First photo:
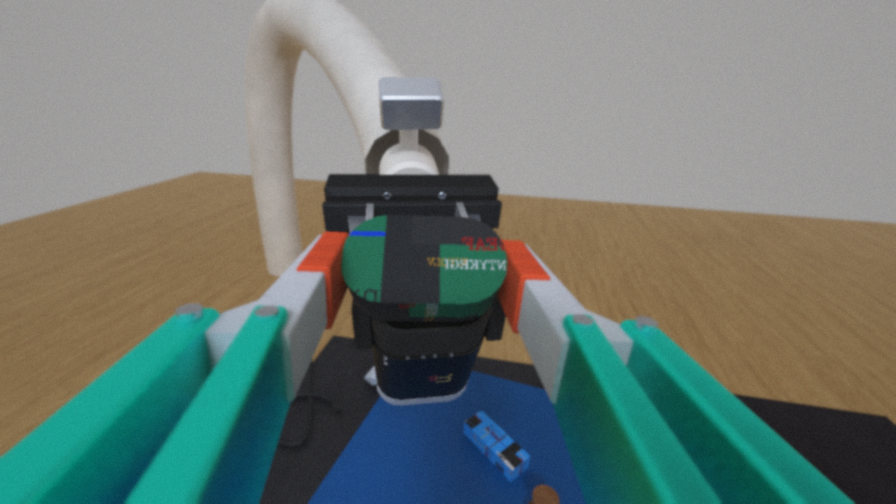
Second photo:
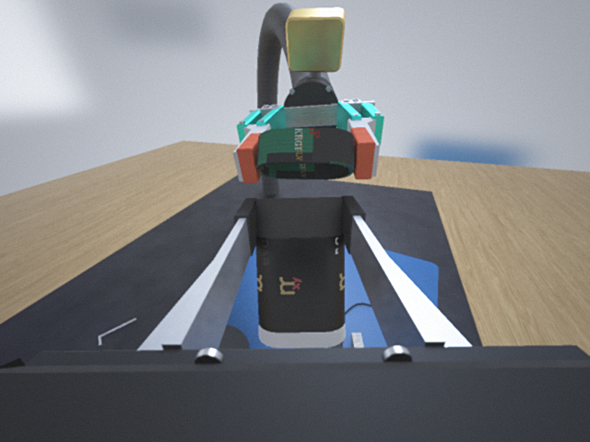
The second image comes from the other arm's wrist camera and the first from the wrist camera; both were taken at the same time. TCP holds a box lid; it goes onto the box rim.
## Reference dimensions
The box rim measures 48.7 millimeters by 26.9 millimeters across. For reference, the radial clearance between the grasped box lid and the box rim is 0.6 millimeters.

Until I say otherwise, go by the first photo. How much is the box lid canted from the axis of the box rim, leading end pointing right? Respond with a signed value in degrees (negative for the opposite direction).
2
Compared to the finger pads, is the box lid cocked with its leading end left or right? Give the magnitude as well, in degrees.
3° right
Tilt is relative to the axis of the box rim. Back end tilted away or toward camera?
toward
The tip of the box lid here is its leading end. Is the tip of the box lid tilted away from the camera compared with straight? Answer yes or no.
yes
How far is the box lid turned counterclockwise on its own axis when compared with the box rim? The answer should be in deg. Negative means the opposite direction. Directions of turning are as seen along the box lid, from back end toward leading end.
-5
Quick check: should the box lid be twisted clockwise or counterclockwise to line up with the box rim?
counterclockwise
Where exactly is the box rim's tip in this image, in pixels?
[432, 301]
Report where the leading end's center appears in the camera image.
[424, 279]
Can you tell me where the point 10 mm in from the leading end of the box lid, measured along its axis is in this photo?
[424, 267]
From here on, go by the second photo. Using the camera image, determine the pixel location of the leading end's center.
[304, 171]
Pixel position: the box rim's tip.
[298, 198]
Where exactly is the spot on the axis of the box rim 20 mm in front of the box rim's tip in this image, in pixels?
[298, 162]
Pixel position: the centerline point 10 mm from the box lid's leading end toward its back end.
[305, 154]
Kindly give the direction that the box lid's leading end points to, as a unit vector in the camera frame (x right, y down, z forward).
[-0.04, 0.99, -0.09]
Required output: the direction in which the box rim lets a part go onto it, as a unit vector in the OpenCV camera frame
[0.02, 1.00, 0.09]
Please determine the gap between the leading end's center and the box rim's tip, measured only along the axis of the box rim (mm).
14.6
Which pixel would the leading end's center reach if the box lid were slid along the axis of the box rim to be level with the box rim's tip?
[305, 197]
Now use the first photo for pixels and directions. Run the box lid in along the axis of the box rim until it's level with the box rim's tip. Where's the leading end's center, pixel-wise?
[422, 300]
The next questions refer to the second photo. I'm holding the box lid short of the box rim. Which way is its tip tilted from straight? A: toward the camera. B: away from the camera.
A
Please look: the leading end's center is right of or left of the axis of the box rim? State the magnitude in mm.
3.6 mm right
